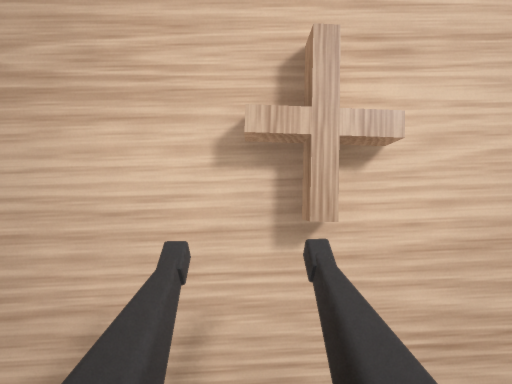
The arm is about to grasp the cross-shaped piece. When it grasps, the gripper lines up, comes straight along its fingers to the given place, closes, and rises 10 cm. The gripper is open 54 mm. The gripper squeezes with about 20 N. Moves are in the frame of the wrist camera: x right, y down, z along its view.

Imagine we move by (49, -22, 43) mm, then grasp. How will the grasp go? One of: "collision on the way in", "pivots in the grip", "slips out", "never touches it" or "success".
success

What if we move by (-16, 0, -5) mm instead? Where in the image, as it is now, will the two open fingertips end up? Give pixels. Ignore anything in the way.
(151, 252) and (271, 249)

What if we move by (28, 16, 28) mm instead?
(250, 266) and (343, 264)

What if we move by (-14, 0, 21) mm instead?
(173, 241) and (271, 239)
